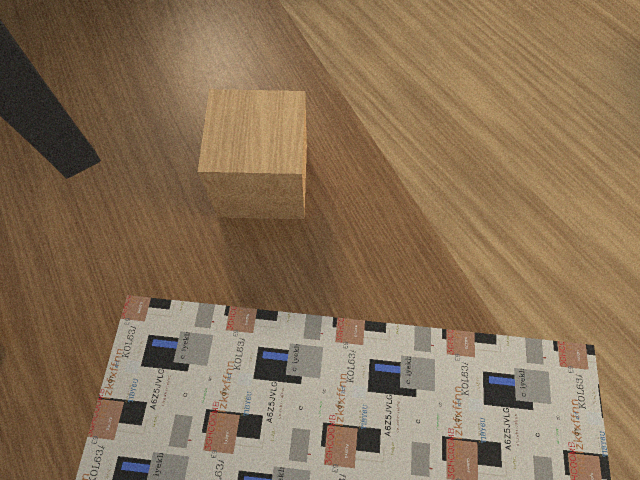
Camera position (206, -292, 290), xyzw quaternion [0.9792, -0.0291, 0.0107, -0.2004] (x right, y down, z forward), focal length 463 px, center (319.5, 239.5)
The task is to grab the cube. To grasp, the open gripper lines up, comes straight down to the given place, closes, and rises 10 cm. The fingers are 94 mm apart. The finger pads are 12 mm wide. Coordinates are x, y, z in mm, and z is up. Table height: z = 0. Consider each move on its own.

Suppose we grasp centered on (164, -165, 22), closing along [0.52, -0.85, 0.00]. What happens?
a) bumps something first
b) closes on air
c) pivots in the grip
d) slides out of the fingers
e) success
d

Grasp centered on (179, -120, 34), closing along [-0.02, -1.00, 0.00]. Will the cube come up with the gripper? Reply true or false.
true

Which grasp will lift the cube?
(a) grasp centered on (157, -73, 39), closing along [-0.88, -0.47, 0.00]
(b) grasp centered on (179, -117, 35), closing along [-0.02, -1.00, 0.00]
(b)

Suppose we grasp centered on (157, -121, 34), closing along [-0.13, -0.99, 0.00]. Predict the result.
It's held firmly, and lifts cleanly.
